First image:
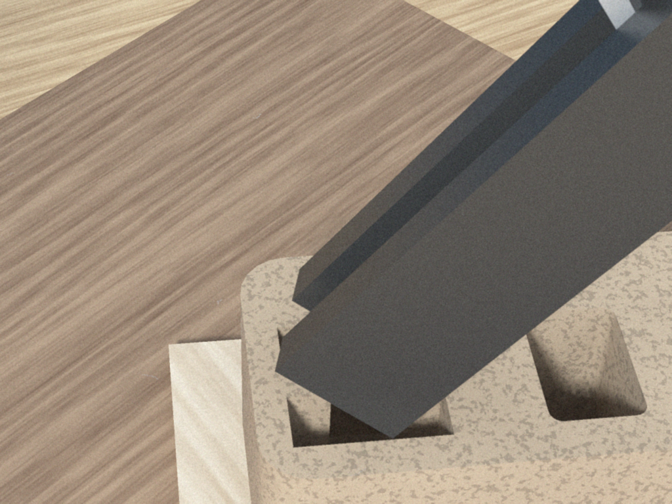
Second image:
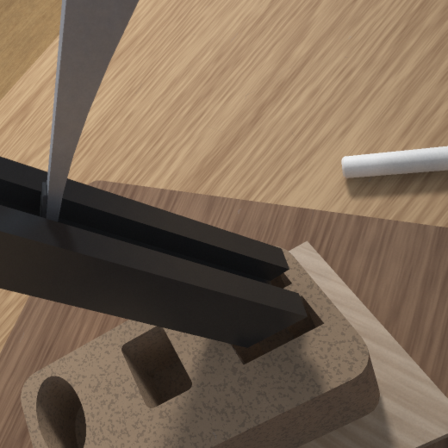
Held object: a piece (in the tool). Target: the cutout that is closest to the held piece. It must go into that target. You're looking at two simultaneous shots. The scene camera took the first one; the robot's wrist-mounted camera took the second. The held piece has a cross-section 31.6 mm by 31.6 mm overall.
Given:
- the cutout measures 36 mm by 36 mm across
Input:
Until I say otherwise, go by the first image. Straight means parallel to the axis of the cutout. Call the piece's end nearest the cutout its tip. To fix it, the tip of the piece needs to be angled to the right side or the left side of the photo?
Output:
It needs to be angled to the right side.

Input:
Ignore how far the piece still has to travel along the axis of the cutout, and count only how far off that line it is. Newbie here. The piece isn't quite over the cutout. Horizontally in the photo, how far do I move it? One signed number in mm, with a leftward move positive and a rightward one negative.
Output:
-4.4 mm

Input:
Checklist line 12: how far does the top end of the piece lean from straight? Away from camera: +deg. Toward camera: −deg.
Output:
-3°

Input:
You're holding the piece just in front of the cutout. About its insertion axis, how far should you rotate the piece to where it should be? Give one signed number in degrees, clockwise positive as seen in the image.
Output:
-16°

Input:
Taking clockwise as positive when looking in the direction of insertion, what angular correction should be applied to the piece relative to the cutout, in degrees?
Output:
-16°
